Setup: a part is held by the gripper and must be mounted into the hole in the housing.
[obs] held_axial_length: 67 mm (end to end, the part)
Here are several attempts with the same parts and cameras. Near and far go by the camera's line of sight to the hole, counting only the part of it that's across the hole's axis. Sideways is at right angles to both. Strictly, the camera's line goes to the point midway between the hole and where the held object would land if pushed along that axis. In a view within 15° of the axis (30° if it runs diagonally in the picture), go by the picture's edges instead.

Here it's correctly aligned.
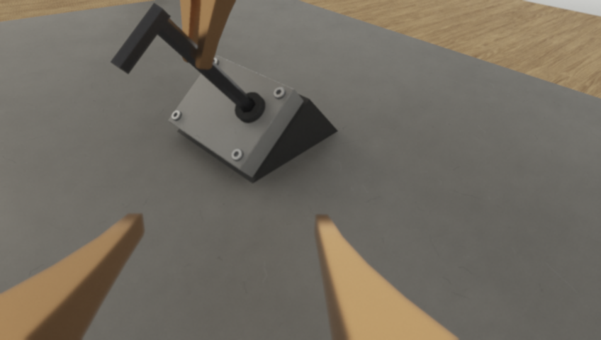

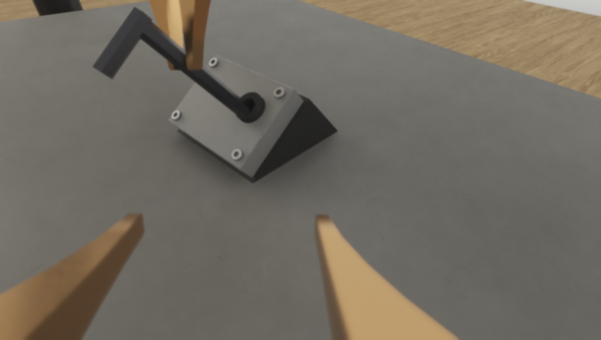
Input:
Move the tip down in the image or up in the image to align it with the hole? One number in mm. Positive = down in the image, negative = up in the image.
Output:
-3.4

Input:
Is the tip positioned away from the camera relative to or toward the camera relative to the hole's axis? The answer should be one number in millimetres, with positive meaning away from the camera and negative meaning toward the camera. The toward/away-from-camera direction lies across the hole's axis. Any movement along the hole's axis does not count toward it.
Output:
-3.6

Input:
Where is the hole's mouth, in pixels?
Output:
(247, 105)

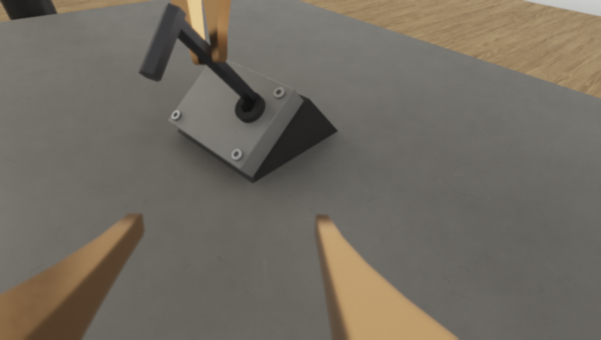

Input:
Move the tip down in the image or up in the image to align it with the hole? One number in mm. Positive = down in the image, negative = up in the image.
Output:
3.9

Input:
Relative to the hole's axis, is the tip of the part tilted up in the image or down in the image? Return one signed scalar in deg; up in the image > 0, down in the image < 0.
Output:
0

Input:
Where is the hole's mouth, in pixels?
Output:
(247, 105)

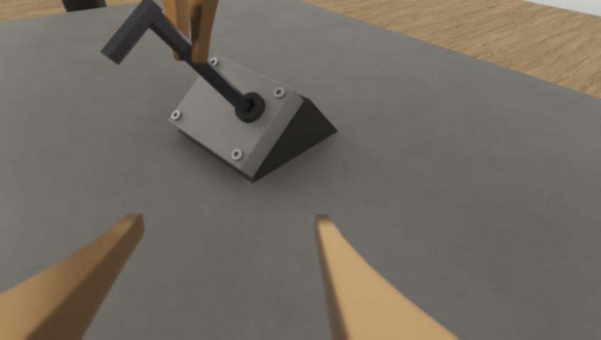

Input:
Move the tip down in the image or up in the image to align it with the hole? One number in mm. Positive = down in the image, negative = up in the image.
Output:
-1.6

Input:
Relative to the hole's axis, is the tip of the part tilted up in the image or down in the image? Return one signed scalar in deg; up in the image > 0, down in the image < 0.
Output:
-1

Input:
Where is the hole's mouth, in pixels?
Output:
(247, 105)
